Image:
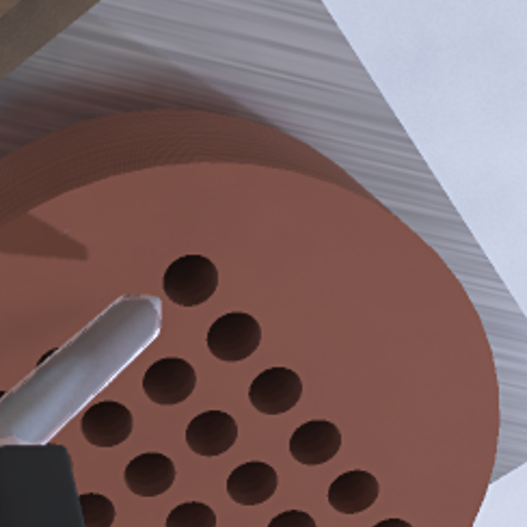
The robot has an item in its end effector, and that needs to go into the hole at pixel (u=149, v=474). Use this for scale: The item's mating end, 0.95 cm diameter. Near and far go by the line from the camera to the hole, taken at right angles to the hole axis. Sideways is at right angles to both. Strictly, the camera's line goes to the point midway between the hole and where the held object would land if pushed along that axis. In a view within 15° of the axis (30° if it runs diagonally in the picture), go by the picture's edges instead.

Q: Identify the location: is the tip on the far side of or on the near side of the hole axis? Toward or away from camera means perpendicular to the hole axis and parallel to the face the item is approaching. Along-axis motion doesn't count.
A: Near side

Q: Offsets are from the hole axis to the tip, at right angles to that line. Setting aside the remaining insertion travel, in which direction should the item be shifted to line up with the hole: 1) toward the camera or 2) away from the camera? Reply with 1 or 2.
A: 2

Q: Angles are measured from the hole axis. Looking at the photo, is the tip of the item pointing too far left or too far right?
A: It's pointing too far right.

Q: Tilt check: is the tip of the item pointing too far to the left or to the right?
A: right

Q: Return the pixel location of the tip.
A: [154, 301]

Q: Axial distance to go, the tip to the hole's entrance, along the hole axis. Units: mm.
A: 8 mm

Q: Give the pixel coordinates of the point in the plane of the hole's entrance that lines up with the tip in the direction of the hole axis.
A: [147, 285]

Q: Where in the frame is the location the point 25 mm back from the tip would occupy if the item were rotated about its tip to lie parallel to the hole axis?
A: [182, 361]
